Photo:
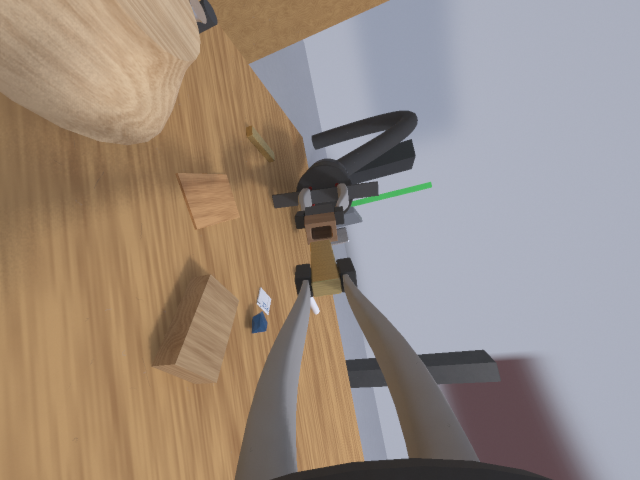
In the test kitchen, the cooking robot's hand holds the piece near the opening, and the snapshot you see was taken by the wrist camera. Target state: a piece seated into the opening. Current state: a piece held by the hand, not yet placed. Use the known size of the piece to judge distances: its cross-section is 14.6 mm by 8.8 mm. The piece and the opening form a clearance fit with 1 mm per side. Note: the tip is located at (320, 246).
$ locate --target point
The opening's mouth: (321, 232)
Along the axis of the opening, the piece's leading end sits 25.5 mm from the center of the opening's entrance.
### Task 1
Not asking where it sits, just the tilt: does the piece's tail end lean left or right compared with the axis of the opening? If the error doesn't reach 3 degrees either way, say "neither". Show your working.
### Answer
Tip at (320, 246)
50 mm back along its center line: (325, 281)
If it were straight, that would be at (324, 292)
The difference has a component of 2.4 px right
At about 1.88 px/mm, that's 2.4 / 1.88 = 1.3 mm
Its tail end leans asin(1.3 / 50) = 1° that way, so its tip points left
Answer: neither

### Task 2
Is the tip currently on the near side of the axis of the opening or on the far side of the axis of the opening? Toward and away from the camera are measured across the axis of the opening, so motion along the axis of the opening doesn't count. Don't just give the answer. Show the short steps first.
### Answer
Tip at (320, 246), opening at (321, 232)
Gap along the axis ≈ 25.5 mm
Pushed straight in, it lands at (319, 230)
Its miss has a component of 2.3 px to the near side
Scale that way ≈ 1.11 px/mm
Offset = 2.3 / 1.11 = 2.1 mm
Answer: near side

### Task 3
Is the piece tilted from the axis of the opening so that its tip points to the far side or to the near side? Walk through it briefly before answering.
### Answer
If it were straight, the piece would be seen about 30° from end-on
It's seen about 22° from end-on
Its tail end leans 30 - 22 = 8° to the near side, so its tip points to the far side
Answer: far side

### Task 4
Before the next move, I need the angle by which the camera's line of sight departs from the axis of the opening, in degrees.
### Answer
27 degrees

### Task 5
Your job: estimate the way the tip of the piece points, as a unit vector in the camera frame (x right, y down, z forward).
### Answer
[-0.03, -0.34, 0.94]

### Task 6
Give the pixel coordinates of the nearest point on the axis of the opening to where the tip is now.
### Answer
(322, 248)
